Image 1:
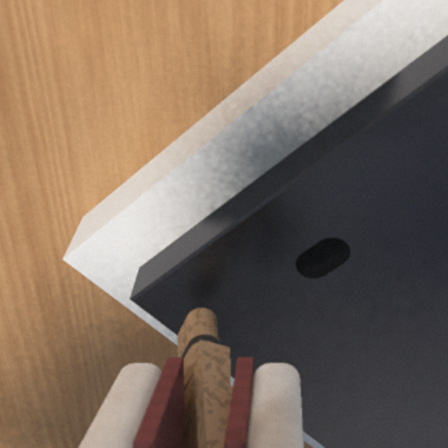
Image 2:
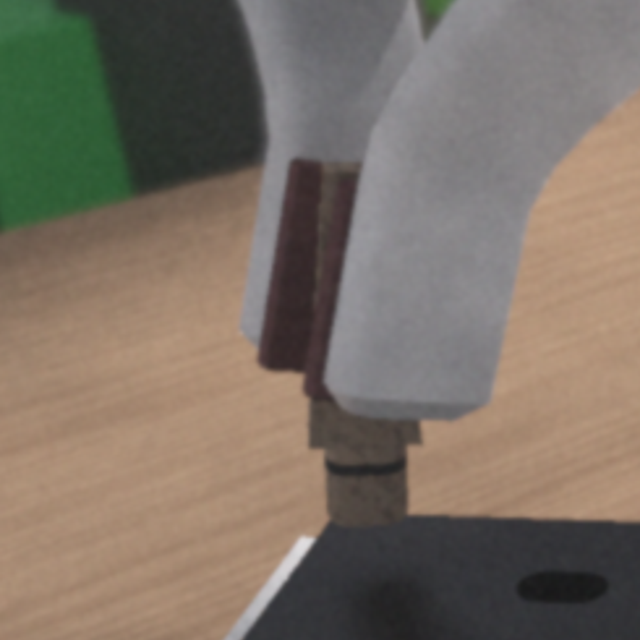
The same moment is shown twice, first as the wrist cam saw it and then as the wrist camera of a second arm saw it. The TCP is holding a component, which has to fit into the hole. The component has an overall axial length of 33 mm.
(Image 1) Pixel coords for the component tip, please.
x=196, y=327

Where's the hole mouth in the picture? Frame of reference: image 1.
x=322, y=258

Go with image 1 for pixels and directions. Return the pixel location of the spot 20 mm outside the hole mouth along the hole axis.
x=333, y=375

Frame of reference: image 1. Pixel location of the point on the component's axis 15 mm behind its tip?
x=202, y=414

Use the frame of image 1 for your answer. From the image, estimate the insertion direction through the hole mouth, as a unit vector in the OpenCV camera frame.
[0.00, -0.51, 0.86]

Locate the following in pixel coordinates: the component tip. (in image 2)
x=368, y=513

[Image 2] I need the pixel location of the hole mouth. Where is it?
x=562, y=587

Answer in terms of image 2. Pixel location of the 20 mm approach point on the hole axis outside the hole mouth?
x=534, y=377

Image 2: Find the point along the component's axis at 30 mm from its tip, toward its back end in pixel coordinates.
x=356, y=203

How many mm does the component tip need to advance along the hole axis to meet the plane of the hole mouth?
4.1 mm

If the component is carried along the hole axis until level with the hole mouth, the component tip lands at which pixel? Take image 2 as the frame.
x=375, y=551

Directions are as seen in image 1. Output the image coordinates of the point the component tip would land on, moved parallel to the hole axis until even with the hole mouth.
x=200, y=306

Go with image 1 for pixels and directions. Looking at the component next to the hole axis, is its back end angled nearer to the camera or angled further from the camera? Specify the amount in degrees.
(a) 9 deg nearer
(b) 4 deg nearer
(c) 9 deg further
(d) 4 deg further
b

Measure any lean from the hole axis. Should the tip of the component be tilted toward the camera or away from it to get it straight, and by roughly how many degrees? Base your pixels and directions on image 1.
Toward the camera, 4°

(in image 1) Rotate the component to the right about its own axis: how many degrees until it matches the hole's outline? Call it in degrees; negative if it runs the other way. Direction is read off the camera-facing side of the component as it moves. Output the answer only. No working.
22

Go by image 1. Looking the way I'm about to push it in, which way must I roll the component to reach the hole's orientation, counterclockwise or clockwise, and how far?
Clockwise, 22°.

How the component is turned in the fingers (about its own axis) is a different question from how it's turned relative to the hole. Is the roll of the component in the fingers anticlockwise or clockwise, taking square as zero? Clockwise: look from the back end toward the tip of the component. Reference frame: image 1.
clockwise

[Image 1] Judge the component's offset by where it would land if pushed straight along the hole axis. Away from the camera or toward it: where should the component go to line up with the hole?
Toward it

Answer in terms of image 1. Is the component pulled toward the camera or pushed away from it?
pushed
